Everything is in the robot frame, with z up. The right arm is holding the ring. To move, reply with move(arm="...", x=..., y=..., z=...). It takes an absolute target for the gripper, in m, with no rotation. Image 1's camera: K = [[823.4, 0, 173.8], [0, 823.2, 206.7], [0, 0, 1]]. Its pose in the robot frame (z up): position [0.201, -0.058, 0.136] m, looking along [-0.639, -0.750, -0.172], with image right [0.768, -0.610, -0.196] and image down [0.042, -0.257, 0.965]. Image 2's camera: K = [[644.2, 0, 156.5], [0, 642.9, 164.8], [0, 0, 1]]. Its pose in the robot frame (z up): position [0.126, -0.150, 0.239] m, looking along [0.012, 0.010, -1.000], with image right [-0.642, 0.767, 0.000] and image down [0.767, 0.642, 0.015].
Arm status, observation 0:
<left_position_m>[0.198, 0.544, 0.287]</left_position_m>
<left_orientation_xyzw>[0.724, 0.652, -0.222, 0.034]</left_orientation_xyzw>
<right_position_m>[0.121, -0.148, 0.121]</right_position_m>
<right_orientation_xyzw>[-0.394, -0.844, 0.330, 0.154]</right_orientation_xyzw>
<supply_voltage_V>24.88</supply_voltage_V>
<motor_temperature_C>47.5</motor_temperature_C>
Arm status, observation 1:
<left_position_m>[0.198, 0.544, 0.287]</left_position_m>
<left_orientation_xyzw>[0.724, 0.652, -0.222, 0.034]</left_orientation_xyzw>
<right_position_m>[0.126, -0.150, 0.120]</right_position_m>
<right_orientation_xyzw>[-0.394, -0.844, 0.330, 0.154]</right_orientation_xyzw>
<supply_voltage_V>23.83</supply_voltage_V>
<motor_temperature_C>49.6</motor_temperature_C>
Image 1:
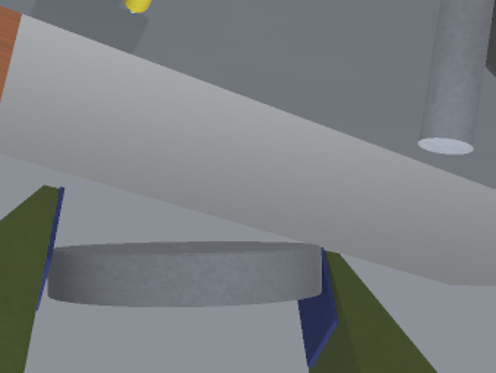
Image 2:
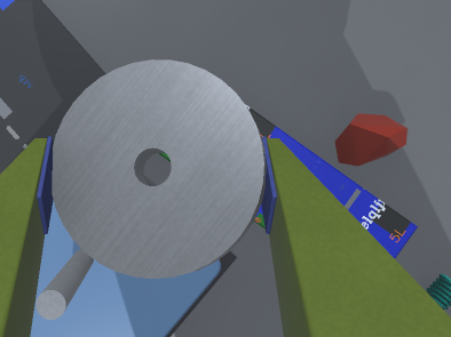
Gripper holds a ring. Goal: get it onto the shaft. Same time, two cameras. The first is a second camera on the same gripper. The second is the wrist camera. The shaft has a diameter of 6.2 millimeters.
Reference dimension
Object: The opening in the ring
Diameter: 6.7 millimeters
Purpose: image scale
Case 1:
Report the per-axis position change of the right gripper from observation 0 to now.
[0.005, -0.002, -0.001]
